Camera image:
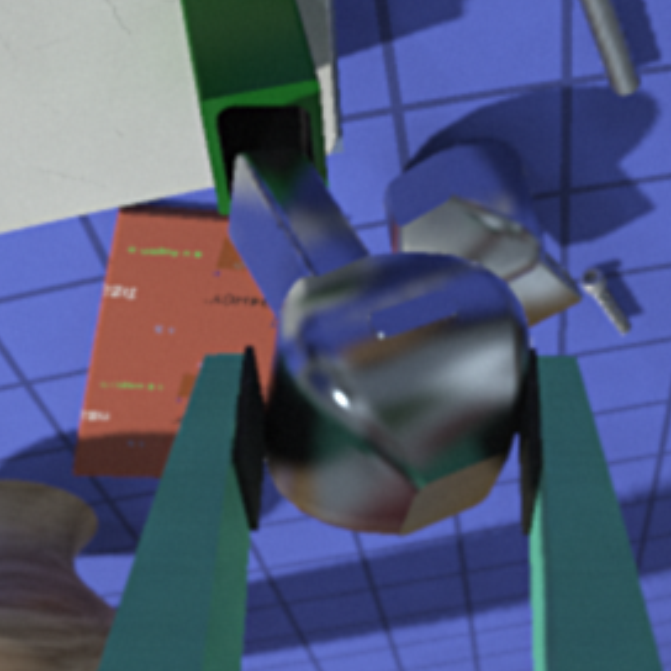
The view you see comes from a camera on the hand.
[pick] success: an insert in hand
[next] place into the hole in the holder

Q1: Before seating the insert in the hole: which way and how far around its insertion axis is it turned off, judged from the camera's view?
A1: clockwise 11°

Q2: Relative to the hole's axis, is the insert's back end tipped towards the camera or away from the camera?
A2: Away

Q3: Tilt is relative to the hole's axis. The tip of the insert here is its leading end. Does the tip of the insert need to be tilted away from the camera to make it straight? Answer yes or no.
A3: yes

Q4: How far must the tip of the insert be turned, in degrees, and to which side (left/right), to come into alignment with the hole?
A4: 15 degrees, right

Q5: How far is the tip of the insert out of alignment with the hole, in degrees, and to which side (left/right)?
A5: 15 degrees, left

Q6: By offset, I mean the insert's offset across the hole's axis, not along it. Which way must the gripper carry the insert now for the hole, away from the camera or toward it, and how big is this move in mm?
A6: Toward the camera, 3.0 mm.

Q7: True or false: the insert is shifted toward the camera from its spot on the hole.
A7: False
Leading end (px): (264, 186)
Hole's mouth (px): (267, 150)
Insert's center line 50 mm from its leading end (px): (439, 470)
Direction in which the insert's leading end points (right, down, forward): [-0.48, -0.80, 0.37]
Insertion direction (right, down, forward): [-0.23, -0.85, 0.47]
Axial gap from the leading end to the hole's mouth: 3.8 mm
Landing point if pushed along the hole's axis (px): (260, 167)
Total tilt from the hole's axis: 16°
